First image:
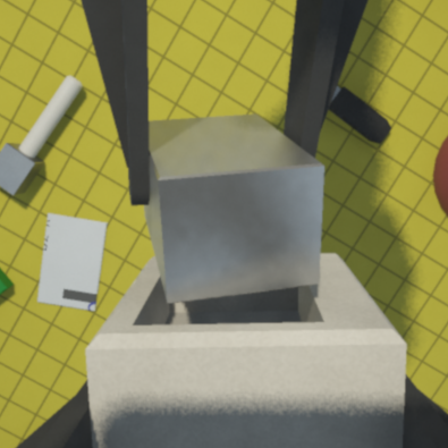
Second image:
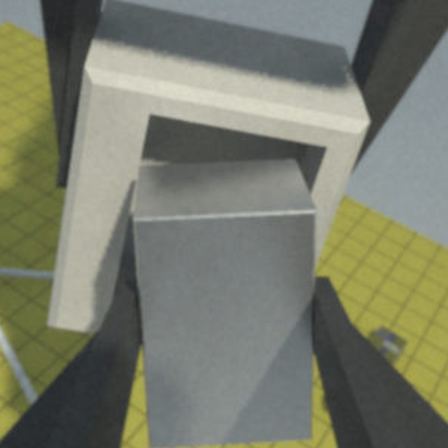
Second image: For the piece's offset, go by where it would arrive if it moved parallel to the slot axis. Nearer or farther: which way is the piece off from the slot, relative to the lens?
Farther

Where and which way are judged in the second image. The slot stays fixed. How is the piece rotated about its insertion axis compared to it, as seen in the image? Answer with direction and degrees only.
counterclockwise 13.6 degrees

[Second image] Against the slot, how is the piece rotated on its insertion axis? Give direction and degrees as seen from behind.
Anticlockwise 13.6°

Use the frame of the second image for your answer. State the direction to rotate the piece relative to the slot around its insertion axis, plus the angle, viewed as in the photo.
clockwise, 13.6°

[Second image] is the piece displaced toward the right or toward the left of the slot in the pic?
toward the right

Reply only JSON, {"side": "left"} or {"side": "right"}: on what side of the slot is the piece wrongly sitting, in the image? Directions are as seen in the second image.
{"side": "right"}

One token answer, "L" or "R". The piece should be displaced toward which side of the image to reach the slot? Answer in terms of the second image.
L

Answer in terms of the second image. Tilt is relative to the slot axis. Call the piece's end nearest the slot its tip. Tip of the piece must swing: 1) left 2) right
2

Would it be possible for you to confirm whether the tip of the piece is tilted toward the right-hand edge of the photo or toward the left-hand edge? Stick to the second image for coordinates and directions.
It is tilted toward the left-hand edge.

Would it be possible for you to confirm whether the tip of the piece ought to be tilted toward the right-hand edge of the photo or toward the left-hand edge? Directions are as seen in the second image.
It ought to be tilted toward the right-hand edge.

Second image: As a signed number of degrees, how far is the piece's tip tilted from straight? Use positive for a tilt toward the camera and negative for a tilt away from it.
-12.7°
